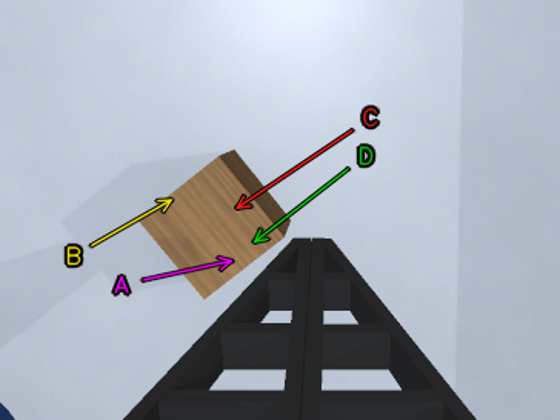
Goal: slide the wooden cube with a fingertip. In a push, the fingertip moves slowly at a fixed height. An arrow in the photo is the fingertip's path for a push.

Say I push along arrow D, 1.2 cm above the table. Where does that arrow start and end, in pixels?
From (348, 168) to (254, 241)

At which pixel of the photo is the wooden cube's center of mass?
(220, 220)

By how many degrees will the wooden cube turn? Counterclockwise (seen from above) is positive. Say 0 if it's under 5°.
-55
